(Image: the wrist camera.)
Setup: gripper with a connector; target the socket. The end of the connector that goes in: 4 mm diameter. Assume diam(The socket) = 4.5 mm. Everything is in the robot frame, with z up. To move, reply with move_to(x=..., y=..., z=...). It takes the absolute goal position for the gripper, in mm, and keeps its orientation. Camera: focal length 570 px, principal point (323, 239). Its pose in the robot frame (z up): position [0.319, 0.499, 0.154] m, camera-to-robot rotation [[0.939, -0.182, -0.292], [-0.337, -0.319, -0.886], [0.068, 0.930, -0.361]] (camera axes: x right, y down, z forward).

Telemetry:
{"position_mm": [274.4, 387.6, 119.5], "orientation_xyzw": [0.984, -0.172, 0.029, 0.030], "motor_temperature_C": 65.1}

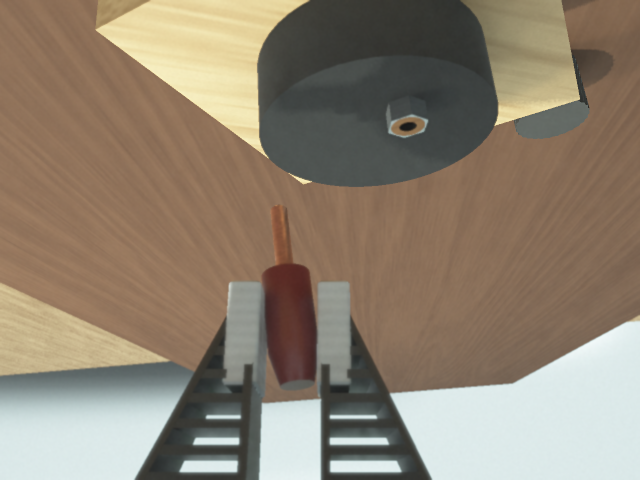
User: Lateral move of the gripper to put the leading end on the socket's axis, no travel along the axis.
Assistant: move_to(x=305.8, y=375.6, z=119.5)
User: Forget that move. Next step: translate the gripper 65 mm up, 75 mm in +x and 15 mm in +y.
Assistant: move_to(x=349.4, y=402.6, z=184.5)
